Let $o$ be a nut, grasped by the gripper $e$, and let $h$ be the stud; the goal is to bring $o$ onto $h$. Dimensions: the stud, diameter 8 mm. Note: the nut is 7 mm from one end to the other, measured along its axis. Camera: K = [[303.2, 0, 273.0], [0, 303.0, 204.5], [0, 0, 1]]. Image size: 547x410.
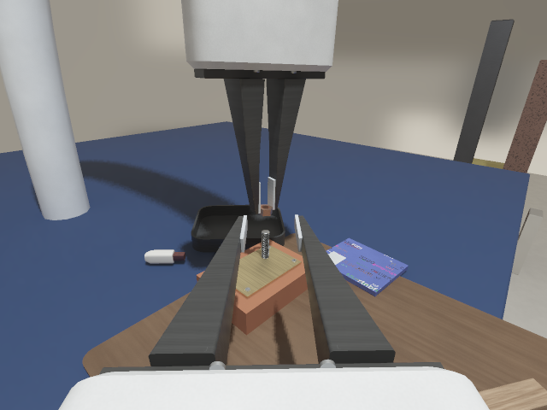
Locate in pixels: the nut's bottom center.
(264, 213)
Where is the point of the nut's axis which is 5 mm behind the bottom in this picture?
(265, 208)
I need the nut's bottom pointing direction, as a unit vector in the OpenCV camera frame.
[-0.08, 0.92, 0.37]
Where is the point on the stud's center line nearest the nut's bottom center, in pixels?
(265, 213)
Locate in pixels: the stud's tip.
(265, 231)
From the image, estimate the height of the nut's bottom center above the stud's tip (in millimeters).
19
